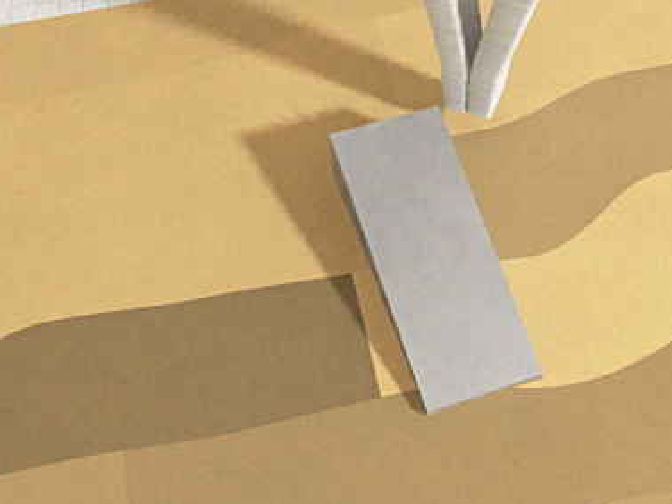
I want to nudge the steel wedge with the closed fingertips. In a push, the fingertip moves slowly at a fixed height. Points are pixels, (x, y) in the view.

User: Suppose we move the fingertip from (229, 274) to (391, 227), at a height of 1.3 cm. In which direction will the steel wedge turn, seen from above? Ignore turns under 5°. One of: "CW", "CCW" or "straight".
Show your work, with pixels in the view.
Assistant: In the view, it goes mostly right.
The center of mass is at (419, 228). Projected to the push's height, it's at (420, 220).
The push's line passes through the center of mass.
Pushing right, through the center of mass, slides it with almost no turn.
Answer: straight
